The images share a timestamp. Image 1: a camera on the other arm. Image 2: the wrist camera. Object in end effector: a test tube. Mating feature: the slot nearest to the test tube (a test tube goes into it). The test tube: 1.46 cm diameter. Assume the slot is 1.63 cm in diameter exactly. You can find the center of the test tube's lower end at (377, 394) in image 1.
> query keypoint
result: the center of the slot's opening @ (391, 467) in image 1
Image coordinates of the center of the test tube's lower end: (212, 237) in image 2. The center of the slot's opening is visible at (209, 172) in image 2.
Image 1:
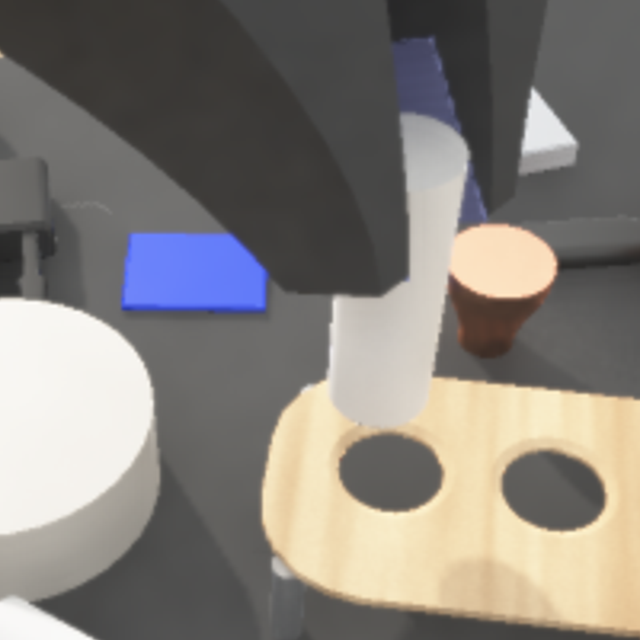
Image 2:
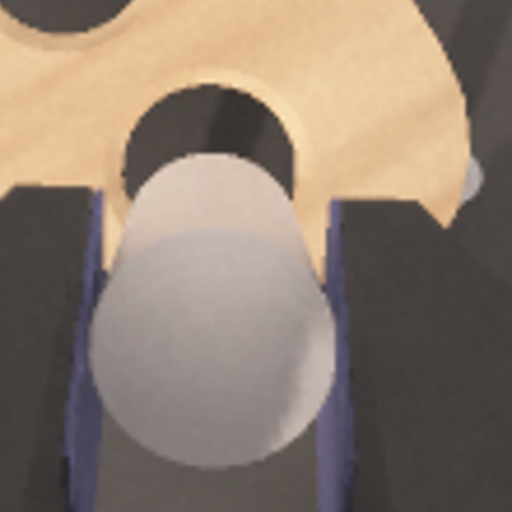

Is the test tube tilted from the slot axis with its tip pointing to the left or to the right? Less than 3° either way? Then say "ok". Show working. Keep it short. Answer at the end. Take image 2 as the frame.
Tip at (212, 237)
30 mm back along its center line: (212, 308)
If it were straight, that would be at (208, 311)
The difference has a component of 3.9 px to the right
At about 15.06 px/mm, that's 3.9 / 15.06 = 0.3 mm
Its tail end leans asin(0.3 / 30) = 1° that way, so its tip points to the left
Answer: ok
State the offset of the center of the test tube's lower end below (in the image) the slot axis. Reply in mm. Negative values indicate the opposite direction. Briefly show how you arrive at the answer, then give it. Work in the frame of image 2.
Tip at (212, 237), slot at (209, 172)
Gap along the axis ≈ 13.8 mm
Pushed straight in, it lands at (213, 213)
Its miss has a component of 40.9 px toward the bottom of the picture
Scale that way ≈ 10.68 px/mm
Offset = 40.9 / 10.68 = 3.8 mm
Answer: 3.8
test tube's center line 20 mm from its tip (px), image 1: (389, 292)
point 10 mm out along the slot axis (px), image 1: (397, 423)
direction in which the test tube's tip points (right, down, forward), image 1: [-0.03, 0.61, 0.79]
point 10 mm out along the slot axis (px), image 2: (208, 186)
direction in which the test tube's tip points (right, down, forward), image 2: [-0.10, 0.01, 1.00]
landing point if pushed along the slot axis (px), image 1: (370, 455)
